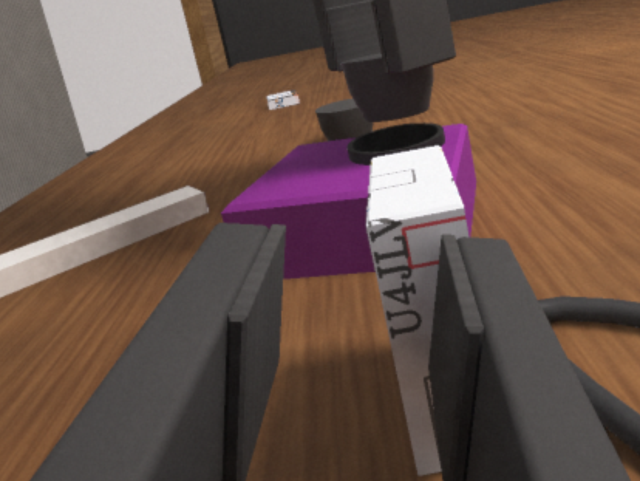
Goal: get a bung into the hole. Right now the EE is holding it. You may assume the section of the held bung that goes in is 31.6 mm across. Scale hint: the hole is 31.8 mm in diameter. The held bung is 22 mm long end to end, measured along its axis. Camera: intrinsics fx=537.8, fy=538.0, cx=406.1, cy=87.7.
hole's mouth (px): (395, 137)
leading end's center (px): (397, 113)
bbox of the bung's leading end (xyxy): [365, 106, 429, 122]
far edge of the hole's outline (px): (393, 126)
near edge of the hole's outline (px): (397, 149)
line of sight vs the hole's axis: 75°
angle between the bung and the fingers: 4°
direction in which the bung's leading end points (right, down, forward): [0.18, 0.98, 0.12]
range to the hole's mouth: 19.5 cm
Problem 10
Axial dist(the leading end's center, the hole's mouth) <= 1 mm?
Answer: no
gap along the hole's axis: 7.0 mm
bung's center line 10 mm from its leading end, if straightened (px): (392, 87)
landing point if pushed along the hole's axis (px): (400, 131)
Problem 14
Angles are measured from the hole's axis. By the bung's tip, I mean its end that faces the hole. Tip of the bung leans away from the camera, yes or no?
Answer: No
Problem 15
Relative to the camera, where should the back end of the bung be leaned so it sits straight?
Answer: Toward the camera
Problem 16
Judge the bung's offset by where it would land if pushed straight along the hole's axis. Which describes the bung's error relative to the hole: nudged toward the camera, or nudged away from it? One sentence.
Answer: It's nudged away from the camera.
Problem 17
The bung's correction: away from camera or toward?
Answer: Toward the camera.
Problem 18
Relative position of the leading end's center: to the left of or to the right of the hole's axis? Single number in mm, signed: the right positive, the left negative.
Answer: 2.3
